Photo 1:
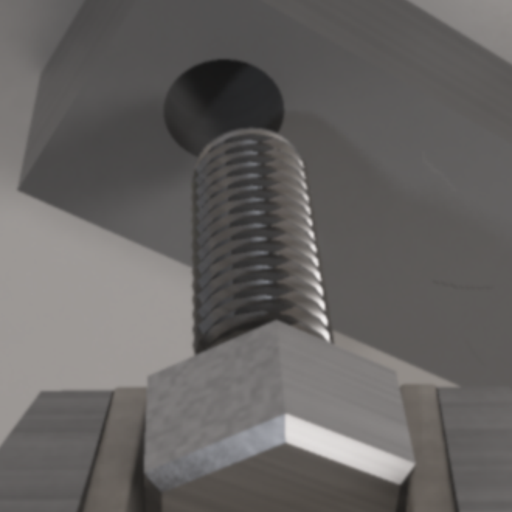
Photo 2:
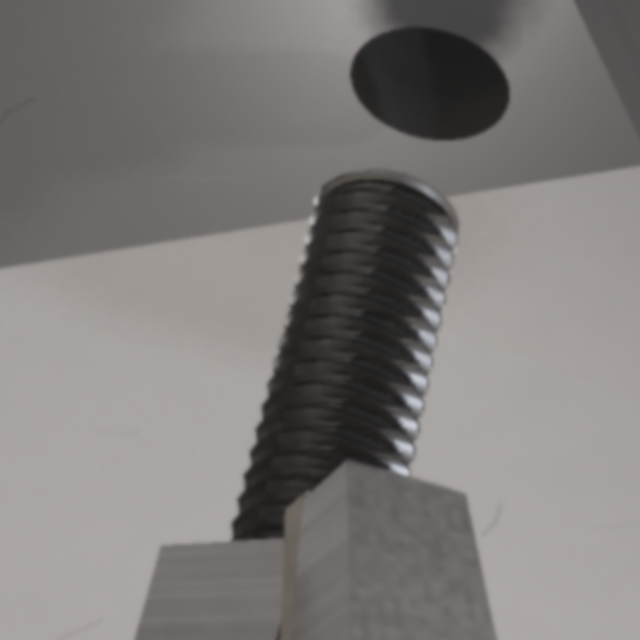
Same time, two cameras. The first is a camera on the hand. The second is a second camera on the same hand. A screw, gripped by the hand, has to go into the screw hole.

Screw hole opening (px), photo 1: (224, 112)
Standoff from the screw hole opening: 10 mm
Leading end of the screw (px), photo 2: (388, 213)
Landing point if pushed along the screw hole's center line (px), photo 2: (414, 99)
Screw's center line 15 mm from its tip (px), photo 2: (344, 406)
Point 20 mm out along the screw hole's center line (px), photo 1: (231, 248)
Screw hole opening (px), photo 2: (429, 86)
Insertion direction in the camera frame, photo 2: [0.18, -0.86, 0.47]
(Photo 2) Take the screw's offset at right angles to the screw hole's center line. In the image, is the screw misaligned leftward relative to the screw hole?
Yes
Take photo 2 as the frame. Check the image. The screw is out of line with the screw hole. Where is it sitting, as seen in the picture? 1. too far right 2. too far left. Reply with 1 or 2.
2
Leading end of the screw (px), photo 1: (249, 174)
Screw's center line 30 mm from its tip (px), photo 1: (272, 443)
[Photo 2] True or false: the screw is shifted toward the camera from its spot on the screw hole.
False
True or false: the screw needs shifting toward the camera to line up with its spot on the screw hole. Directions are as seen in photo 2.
True
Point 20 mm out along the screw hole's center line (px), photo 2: (375, 328)
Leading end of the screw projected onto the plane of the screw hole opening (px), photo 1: (244, 112)
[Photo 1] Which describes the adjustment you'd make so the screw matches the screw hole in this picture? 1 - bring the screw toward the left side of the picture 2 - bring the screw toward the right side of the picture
1
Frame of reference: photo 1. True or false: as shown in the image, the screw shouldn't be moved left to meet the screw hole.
False
